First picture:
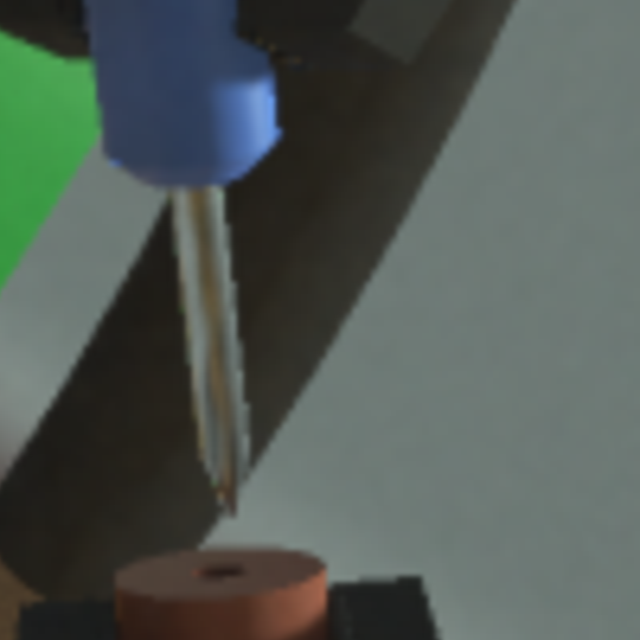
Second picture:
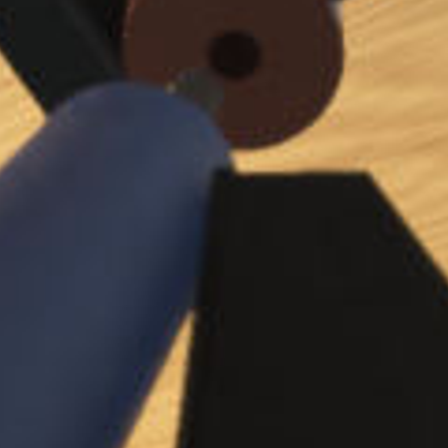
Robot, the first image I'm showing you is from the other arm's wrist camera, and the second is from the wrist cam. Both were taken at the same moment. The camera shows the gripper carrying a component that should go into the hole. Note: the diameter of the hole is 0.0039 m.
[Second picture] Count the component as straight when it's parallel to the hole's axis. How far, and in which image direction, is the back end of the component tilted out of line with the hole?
8° to the left
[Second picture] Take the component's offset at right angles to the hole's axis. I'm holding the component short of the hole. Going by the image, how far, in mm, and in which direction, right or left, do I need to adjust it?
1.7 mm, right
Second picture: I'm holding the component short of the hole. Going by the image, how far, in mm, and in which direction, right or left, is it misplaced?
1.7 mm, left
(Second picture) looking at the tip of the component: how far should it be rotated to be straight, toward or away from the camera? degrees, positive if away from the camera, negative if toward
-14°
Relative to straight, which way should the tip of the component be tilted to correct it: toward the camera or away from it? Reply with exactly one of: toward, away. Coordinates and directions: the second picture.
toward
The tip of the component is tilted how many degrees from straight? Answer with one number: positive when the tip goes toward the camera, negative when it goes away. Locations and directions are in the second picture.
-14°
